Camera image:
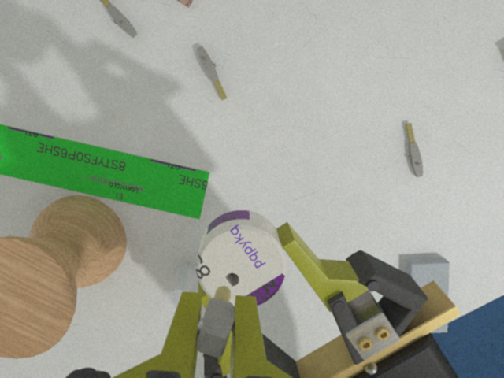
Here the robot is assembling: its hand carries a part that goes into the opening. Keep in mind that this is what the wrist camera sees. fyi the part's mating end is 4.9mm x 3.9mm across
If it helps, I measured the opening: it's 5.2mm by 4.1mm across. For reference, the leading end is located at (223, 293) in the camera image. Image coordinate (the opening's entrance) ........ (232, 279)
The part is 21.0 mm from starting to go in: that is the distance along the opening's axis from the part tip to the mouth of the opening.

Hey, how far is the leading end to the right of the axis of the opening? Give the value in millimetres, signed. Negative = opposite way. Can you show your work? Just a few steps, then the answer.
Leading end at (223, 293), opening at (232, 279)
Gap along the axis ≈ 21.0 mm
Pushed straight in, it lands at (225, 266)
Its miss has a component of 7.7 px to the left
Scale that way ≈ 2.78 px/mm
Offset = 7.7 / 2.78 = 2.8 mm
=> -2.8
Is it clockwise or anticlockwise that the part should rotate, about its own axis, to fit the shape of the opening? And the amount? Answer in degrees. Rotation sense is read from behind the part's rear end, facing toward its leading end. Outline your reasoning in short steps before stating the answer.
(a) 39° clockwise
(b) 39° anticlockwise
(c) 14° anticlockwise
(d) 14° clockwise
Across its leading end, its midline runs from (215, 291) to (230, 295)
Matched to the opening, that would run from (218, 286) to (227, 299)
So it's rolled about 39° anticlockwise
=> a
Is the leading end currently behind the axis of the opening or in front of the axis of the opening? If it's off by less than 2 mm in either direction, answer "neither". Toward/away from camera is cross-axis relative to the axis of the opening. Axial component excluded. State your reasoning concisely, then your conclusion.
Leading end at (223, 293), opening at (232, 279)
Gap along the axis ≈ 21.0 mm
Pushed straight in, it lands at (225, 266)
Its miss has a component of 12.5 px toward the viewer
Scale that way ≈ 2.58 px/mm
Offset = 12.5 / 2.58 = 4.8 mm
=> In front
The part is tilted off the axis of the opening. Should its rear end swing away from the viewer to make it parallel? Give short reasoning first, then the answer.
If it were straight, the part would be seen about 26° from end-on
It's seen about 15° from end-on
Its rear end leans 26 - 15 = 11° toward the viewer, so its leading end points away from the viewer
=> Yes
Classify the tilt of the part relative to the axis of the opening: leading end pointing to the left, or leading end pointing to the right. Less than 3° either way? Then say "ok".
ok
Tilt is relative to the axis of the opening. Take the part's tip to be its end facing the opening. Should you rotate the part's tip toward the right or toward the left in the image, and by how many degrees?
Toward the left, 2°
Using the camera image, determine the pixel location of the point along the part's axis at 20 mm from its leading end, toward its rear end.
(219, 311)
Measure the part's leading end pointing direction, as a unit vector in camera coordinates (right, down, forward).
[-0.01, -0.04, 1.00]
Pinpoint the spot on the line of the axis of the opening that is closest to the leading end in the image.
(230, 307)
